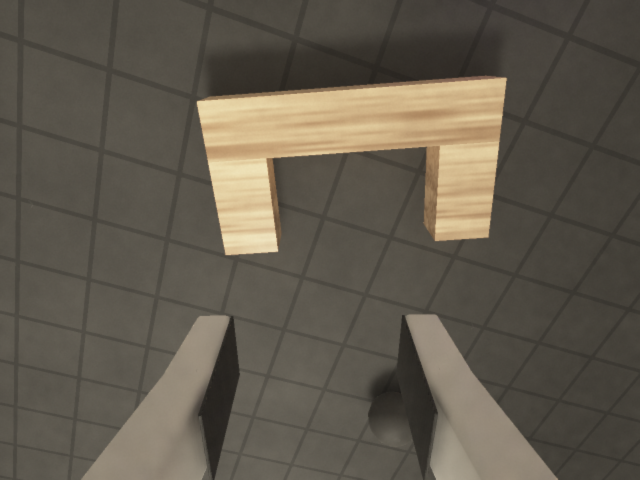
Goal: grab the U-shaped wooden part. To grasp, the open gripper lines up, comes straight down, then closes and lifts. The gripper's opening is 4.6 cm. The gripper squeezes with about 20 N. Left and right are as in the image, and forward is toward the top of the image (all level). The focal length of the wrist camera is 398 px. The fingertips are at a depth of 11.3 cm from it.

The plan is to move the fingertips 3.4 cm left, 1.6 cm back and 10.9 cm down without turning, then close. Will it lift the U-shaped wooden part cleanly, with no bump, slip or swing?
Yes

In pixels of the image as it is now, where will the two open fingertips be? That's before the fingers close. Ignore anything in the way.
[213, 238] and [297, 238]

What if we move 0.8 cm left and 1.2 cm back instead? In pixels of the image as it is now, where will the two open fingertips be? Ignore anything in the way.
[212, 379] and [367, 378]

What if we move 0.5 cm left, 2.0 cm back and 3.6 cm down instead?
[245, 326] and [364, 326]

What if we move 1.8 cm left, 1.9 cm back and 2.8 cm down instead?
[207, 336] and [332, 335]

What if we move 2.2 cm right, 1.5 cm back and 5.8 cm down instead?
[315, 285] and [421, 284]
